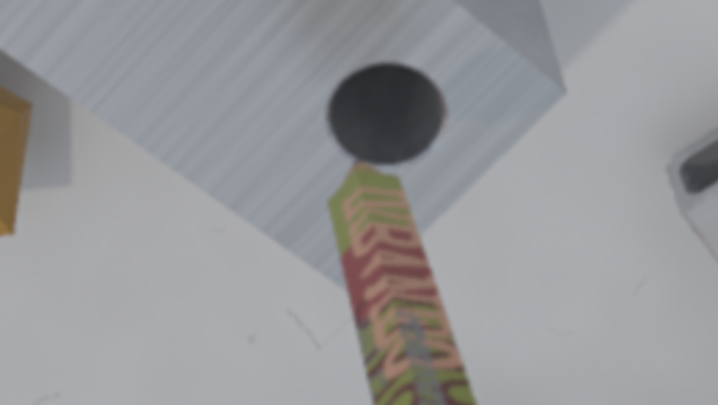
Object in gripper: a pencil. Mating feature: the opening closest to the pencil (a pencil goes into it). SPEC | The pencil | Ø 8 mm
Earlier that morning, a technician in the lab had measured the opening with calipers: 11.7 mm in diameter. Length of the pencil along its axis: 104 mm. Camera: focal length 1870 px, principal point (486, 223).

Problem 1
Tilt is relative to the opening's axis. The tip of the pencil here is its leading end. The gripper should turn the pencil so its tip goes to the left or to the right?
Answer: So the tip goes to the right.

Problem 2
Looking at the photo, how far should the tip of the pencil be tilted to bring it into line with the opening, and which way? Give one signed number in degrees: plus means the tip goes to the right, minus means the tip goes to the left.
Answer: 4.0°

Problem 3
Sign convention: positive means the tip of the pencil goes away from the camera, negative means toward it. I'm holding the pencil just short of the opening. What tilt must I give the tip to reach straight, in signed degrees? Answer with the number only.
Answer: -9.9

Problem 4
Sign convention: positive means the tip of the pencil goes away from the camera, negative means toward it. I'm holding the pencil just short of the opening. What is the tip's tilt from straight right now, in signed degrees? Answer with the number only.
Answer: 9.9

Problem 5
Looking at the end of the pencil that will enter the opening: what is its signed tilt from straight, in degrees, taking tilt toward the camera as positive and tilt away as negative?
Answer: -9.9°

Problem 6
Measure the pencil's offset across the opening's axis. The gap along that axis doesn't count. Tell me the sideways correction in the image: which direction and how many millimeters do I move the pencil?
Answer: Right, 3.3 mm

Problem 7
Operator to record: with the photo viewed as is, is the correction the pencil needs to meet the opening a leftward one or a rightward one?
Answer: Rightward
